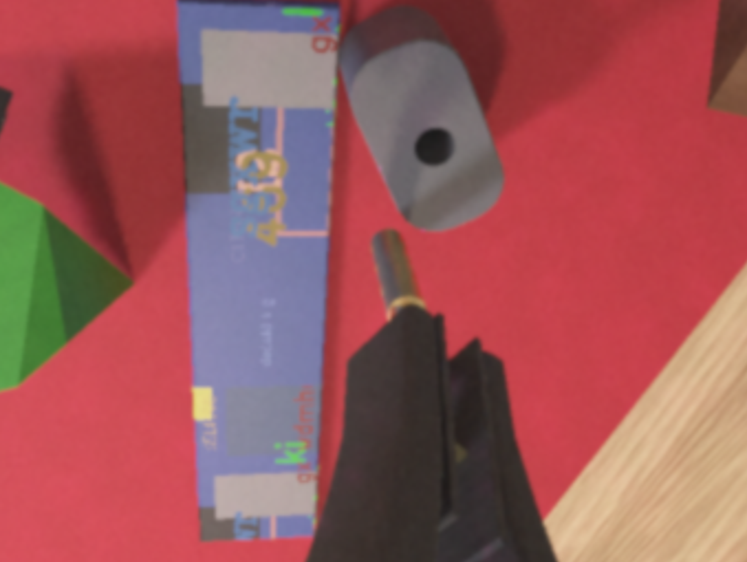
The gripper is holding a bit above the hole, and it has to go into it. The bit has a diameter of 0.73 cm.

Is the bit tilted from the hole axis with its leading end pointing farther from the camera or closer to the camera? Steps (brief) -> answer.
Leading end at (387, 242)
20 mm back along its center line: (400, 288)
If it were straight, that would be at (401, 293)
The difference has a component of 5.1 px closer to the camera
At about 4.37 px/mm, that's 5.1 / 4.37 = 1.2 mm
Its back end leans asin(1.2 / 20) = 3° that way, so its leading end points farther from the camera
Final answer: farther

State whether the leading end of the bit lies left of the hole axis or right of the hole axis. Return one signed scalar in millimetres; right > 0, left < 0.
-15.9

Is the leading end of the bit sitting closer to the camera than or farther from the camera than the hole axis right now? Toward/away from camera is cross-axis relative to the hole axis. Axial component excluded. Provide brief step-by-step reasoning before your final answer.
Leading end at (387, 242), hole at (434, 147)
Gap along the axis ≈ 0.9 mm
Pushed straight in, it lands at (386, 240)
Its miss has a component of 71.1 px farther from the camera
Scale that way ≈ 4.28 px/mm
Offset = 71.1 / 4.28 = 16.6 mm
Final answer: farther
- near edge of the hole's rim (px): (428, 128)
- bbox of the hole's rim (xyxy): [414, 127, 455, 166]
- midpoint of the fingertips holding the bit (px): (425, 356)
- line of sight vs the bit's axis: 27 degrees
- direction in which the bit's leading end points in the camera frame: [-0.13, -0.45, 0.89]
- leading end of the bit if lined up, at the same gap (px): (435, 148)
